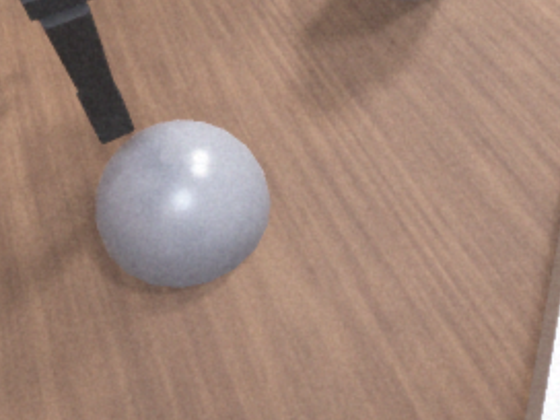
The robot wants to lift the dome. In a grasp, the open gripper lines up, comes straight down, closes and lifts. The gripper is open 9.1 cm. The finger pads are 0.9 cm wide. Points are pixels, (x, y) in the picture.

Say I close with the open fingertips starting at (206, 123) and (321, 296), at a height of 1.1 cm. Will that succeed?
No.
